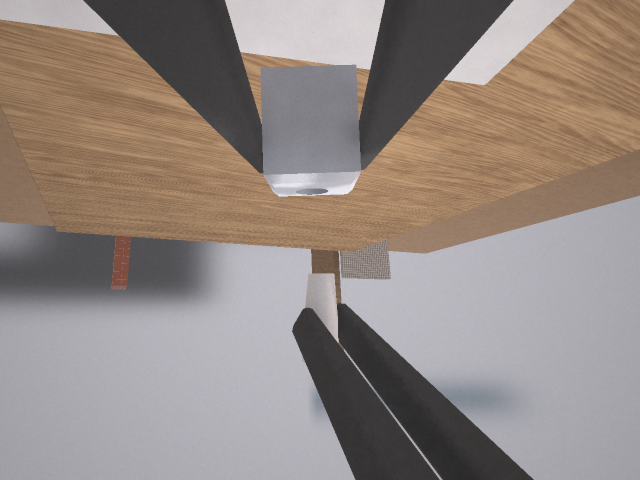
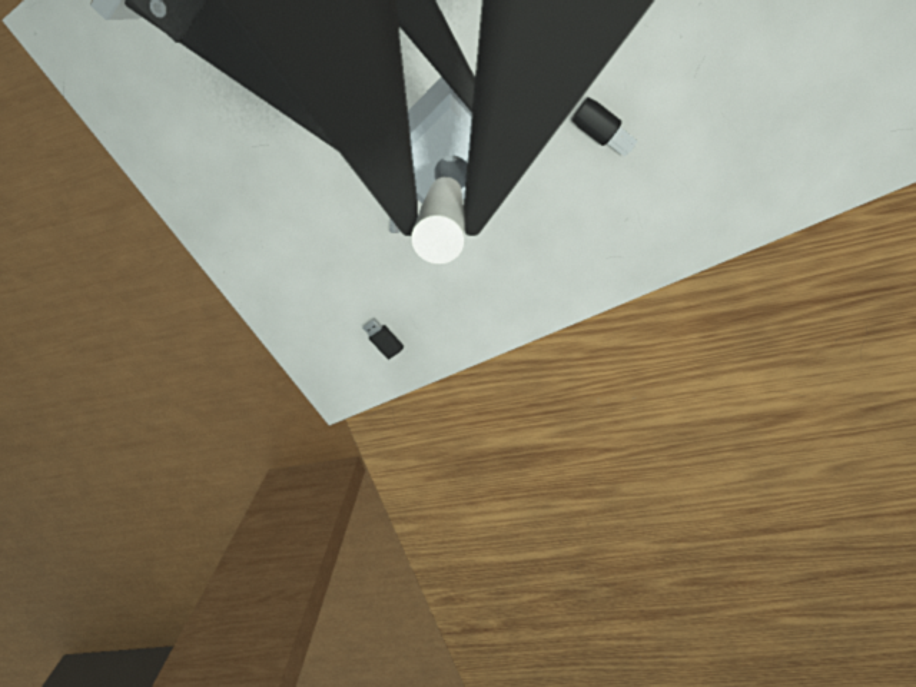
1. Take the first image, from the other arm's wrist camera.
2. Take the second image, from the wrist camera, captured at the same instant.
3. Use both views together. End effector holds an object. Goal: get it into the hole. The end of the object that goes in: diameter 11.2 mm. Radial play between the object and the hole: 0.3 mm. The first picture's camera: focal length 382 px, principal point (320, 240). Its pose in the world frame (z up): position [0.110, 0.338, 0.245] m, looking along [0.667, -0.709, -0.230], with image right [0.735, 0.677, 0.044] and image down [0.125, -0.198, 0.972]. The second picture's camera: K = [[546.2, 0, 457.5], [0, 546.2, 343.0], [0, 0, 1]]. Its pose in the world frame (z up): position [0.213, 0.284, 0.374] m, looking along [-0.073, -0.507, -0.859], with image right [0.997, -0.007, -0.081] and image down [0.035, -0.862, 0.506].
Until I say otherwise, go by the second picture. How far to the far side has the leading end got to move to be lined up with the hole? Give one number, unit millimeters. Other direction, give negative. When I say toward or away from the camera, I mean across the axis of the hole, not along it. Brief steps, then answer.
The second picture: leading end at (445, 192), hole at (452, 173)
The first picture: leading end at (321, 273), hole at (312, 191)
Let g be the gap along the axis, d the offset away from the second picture's camera, and s the offset to the right in the second picture
s ≈ -2.2 mm
In the second picture it looks 4.9 mm out along the axis: 0.35 g + 0.94 d + 0.02 s = 4.9
In the first picture it looks 27.6 mm out along the axis: 0.98 g + 0.14 d + 0.13 s = 27.6
Solving: g = 29.3 mm, d = -5.6 mm
Answer: 5.6
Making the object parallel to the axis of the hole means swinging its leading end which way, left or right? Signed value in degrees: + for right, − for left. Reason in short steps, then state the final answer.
Leading end at (445, 192)
20 mm back along its center line: (440, 224)
If it were straight, that would be at (446, 225)
The difference has a component of 6.0 px left
At about 4.14 px/mm, that's 6.0 / 4.14 = 1.4 mm
Its tail end leans asin(1.4 / 20) = 4° that way, so its leading end points right
Answer: -4
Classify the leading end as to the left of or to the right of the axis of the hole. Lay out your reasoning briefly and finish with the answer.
Leading end at (445, 192), hole at (452, 173)
Gap along the axis ≈ 29.3 mm
Pushed straight in, it lands at (444, 156)
Its miss has a component of 7.0 px left
Scale that way ≈ 3.16 px/mm
Offset = 7.0 / 3.16 = 2.2 mm
Answer: left
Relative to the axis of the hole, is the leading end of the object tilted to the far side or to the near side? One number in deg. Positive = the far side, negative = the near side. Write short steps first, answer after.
If it were straight, the object would be seen about 22° from end-on
It's seen about 22° from end-on
Its tail end leans 22 - 22 = 0°
Answer: 0
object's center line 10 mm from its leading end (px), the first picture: (321, 303)
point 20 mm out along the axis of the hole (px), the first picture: (314, 247)
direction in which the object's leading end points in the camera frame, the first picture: [0.01, -0.99, 0.12]
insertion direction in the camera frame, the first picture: [-0.04, -1.00, 0.07]
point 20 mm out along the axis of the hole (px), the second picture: (453, 198)
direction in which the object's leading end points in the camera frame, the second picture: [0.05, -0.60, 0.80]
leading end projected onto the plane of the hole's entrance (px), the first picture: (318, 188)
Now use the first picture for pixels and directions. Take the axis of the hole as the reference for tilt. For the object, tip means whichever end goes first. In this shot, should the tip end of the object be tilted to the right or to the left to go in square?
It should be tilted to the left.
